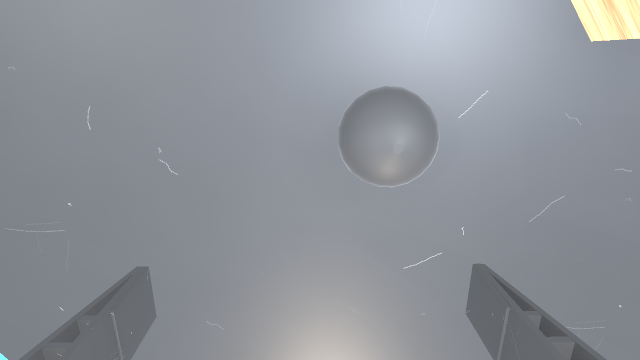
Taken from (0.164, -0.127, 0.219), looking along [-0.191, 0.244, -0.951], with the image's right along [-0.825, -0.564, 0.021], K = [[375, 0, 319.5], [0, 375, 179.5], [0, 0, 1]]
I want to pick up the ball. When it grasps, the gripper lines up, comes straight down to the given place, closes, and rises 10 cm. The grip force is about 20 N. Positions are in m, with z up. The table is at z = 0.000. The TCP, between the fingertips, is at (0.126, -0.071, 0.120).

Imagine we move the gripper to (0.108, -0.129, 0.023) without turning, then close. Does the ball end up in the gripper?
Yes

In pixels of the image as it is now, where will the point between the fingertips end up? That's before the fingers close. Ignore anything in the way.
(402, 117)
